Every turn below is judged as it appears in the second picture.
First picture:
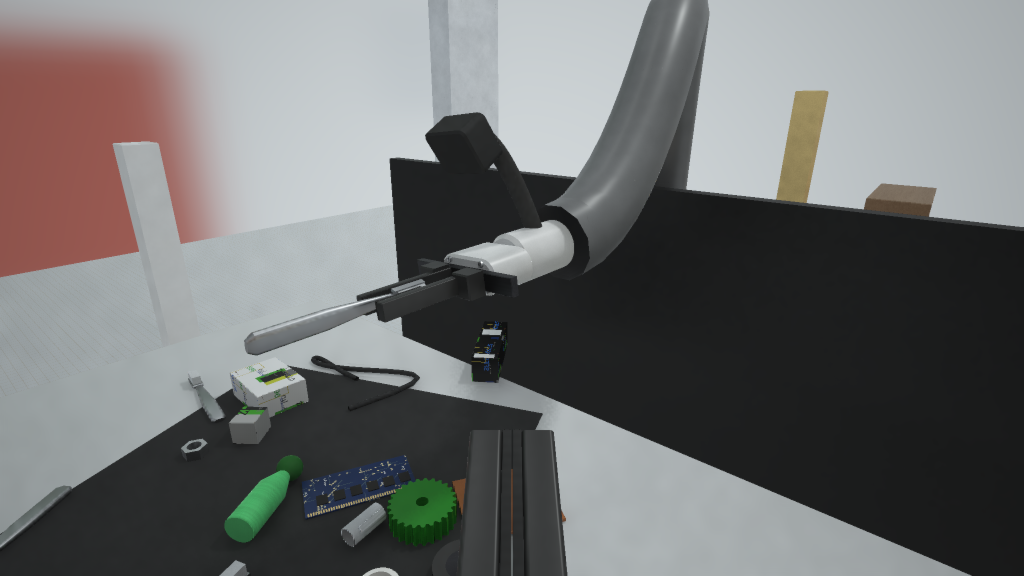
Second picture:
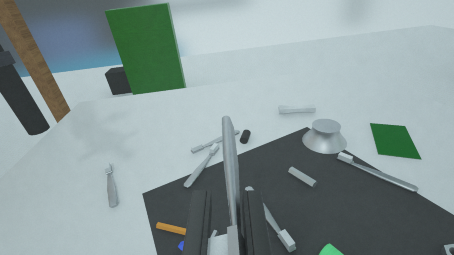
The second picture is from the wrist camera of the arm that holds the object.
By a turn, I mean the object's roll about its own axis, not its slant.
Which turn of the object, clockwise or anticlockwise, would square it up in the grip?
Clockwise
